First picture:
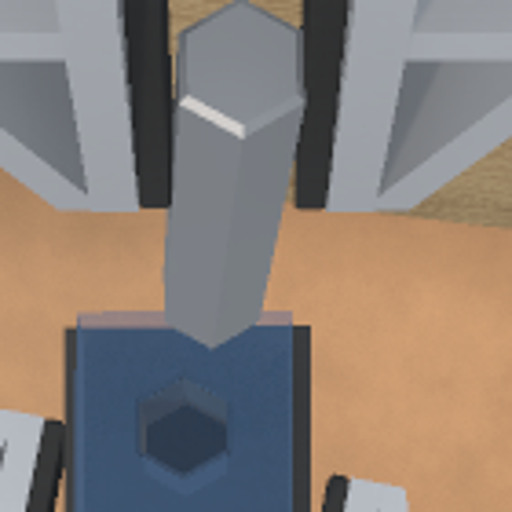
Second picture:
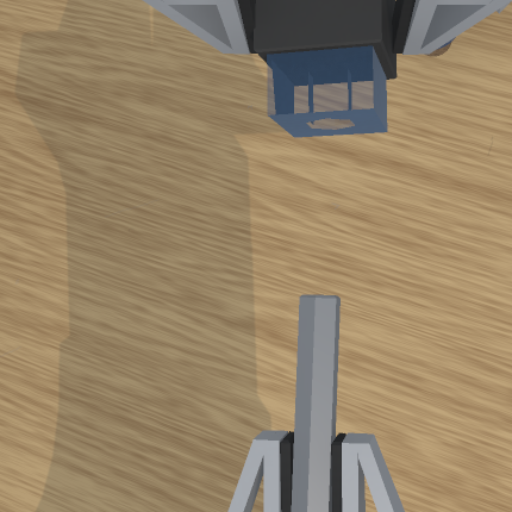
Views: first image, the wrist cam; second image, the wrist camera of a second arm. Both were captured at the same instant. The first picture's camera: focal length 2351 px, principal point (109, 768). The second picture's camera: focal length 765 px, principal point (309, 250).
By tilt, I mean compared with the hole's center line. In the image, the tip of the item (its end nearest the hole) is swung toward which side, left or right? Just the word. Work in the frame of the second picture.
right

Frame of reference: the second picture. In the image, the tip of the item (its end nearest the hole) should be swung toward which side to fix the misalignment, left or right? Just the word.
left

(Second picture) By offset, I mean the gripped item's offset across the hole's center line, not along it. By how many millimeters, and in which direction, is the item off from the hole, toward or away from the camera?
2 mm away from the camera

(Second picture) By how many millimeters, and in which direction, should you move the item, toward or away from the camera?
2 mm toward the camera

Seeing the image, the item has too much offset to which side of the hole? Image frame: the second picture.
The left

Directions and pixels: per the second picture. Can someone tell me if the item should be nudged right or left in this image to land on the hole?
It should be nudged right.

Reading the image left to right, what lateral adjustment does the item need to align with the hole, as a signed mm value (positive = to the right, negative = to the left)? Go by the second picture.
+2 mm
